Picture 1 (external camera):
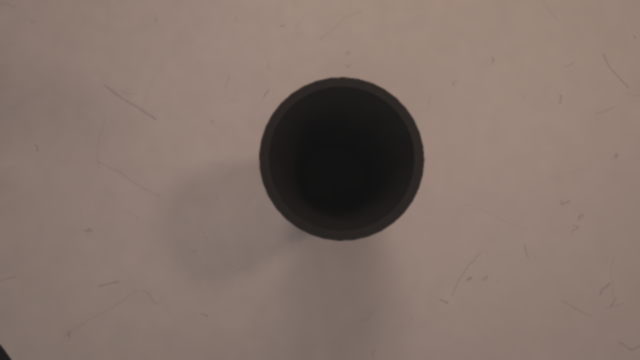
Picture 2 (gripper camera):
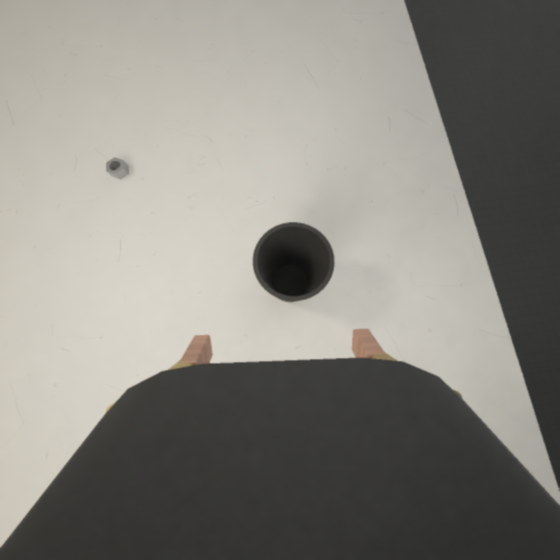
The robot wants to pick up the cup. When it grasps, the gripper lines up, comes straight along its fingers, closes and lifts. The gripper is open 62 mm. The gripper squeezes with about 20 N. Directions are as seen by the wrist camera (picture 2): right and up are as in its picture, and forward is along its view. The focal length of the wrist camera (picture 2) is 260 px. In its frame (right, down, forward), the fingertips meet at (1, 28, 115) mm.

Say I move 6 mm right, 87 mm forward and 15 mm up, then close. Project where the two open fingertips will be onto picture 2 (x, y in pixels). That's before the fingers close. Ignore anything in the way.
(249, 297) and (329, 294)

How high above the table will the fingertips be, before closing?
65 mm

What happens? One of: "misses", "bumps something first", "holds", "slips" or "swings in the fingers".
slips
